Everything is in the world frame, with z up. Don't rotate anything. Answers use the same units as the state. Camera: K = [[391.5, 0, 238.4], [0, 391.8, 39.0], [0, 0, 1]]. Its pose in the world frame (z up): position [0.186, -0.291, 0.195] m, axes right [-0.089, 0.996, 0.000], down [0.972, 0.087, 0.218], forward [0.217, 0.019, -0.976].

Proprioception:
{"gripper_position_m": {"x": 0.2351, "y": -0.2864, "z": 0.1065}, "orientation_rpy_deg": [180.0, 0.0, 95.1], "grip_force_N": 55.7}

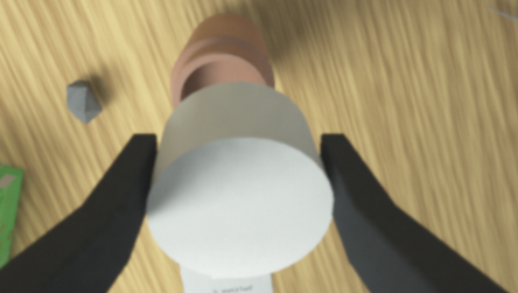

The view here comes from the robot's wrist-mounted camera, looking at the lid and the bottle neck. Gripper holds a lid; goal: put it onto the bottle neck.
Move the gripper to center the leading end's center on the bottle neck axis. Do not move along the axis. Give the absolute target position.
{"x": 0.2355, "y": -0.2920, "z": 0.1065}
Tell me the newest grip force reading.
55.7 N
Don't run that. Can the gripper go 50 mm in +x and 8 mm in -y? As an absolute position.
{"x": 0.2851, "y": -0.2944, "z": 0.1065}
